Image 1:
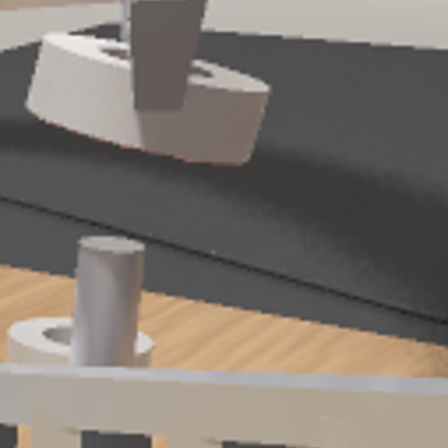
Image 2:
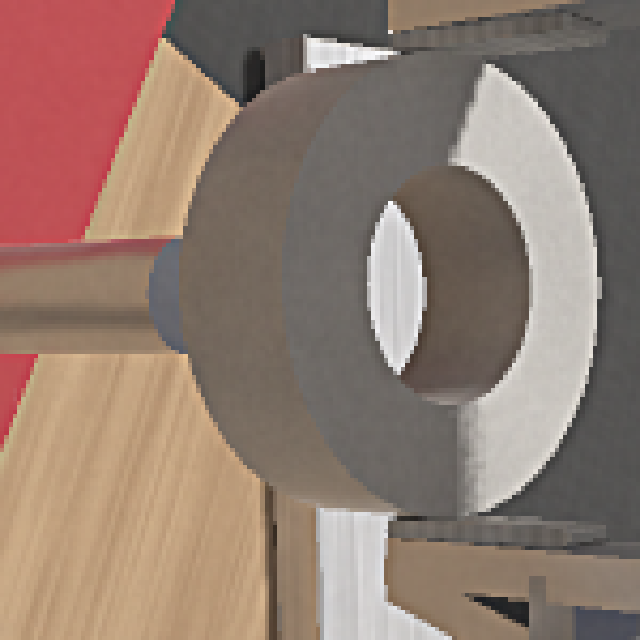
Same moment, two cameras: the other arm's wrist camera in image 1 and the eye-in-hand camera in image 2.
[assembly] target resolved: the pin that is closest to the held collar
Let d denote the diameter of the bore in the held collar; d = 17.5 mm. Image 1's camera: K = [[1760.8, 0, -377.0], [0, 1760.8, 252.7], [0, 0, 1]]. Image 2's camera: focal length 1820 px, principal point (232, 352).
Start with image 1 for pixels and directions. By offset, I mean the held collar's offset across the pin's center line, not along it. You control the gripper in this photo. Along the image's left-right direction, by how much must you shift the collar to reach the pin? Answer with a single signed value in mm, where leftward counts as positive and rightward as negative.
+2 mm
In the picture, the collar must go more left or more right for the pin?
More left
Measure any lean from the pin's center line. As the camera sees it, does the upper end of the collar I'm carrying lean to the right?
Yes
